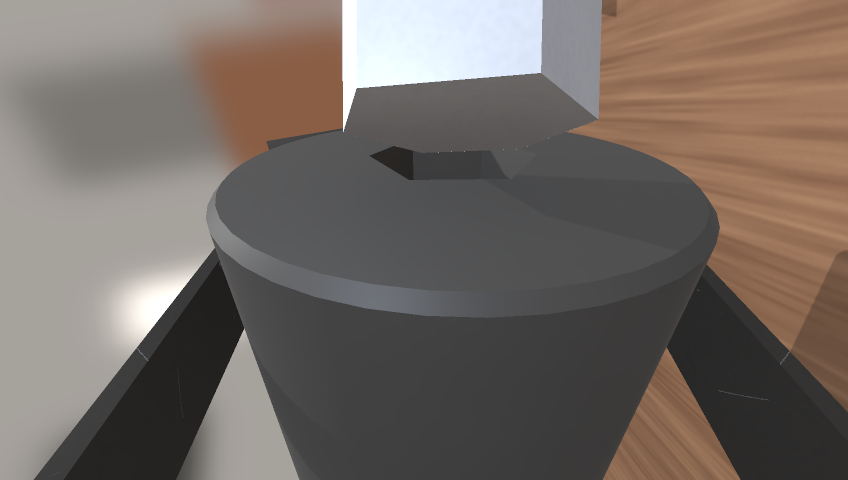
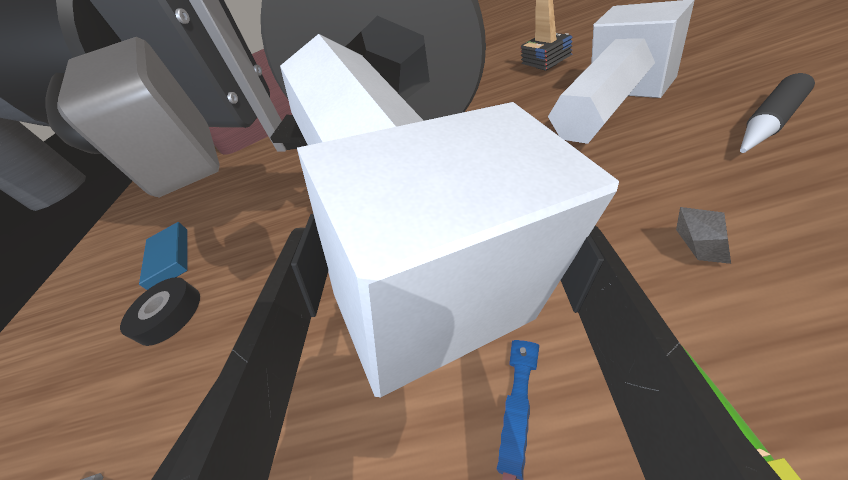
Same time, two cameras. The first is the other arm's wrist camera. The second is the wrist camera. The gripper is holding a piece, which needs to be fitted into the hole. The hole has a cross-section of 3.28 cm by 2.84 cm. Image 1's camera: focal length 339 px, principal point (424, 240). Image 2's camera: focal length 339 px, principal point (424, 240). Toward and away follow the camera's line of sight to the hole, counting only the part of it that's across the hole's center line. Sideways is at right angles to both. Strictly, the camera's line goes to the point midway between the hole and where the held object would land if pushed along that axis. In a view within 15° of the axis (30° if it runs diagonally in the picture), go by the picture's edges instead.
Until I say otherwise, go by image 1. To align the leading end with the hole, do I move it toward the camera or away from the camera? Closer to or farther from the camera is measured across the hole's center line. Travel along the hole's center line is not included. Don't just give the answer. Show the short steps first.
Image 1: leading end at (460, 127), hole at (453, 154)
Image 2: leading end at (326, 84), hole at (388, 65)
Let g be the gap along the axis, d the offset away from image 1's camera, and s the offset to the right in image 1
s ≈ 1.0 mm
In image 1 it looks 3.4 mm out along the axis: 0.96 g + 0.27 d = 3.4
In image 2 it looks -20.8 mm across the axis (right is positive): 0.97 d + 0.24 s = -20.8
Solving: g = 9.6 mm, d = -21.7 mm
Answer: Away
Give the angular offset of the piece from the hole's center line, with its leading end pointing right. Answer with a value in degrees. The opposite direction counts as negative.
2
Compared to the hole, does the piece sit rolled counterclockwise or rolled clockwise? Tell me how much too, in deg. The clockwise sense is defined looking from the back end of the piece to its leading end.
Clockwise, 13°
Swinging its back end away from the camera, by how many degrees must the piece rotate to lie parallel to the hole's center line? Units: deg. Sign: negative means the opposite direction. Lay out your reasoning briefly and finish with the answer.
If it were straight, the piece would be seen about 79° from end-on
It's seen about 106° from end-on
Its back end leans 106 - 79 = 27° away from the camera, so its leading end points toward the camera
Answer: -27
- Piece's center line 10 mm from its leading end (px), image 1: (461, 45)
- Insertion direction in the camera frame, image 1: [0.01, 0.87, 0.49]
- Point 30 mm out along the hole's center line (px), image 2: (382, 112)
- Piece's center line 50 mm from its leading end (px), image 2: (381, 162)
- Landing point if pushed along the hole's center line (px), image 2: (330, 70)
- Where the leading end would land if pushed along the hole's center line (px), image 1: (457, 197)
